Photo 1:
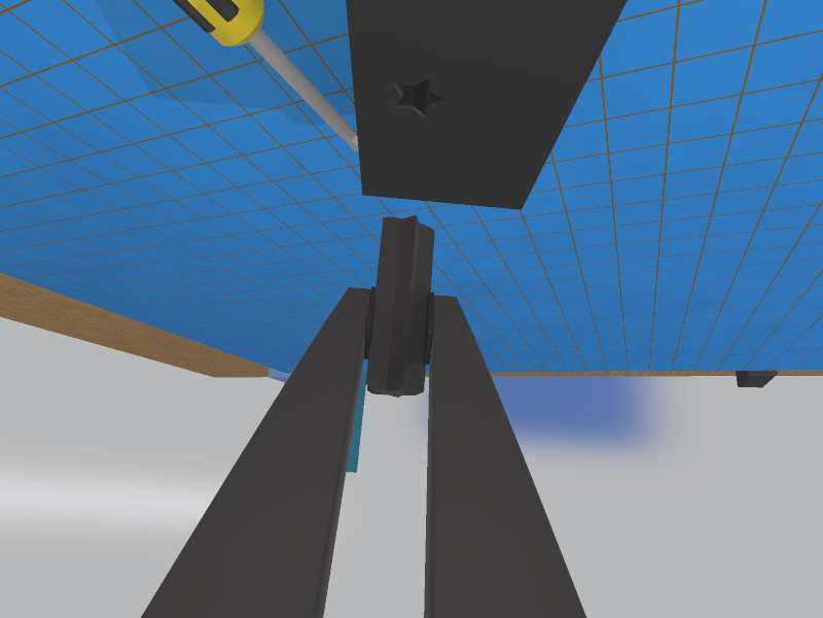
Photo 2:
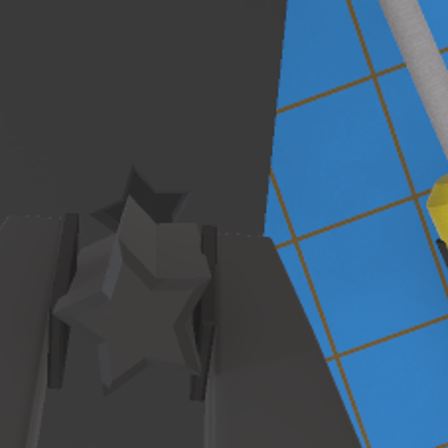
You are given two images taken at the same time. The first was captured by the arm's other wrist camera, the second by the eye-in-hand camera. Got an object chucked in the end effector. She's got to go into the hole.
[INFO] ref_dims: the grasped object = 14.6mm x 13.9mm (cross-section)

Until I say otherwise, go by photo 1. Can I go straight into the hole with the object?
Yes. It's lined up and straight, so guide it straight in.
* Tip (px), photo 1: (406, 224)
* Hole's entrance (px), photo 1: (417, 98)
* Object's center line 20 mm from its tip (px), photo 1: (400, 294)
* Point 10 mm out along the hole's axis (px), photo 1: (415, 126)
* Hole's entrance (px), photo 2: (145, 219)
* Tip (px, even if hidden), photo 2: (142, 253)
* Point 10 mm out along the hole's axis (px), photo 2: (144, 226)
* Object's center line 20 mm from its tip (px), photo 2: (140, 278)
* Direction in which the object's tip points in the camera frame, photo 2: [0.00, -0.15, 0.99]
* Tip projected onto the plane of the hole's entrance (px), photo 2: (144, 219)
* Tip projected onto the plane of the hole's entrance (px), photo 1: (417, 97)
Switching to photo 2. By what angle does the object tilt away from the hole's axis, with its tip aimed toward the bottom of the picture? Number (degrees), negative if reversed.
-0.4
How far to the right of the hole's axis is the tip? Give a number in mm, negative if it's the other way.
-0.1
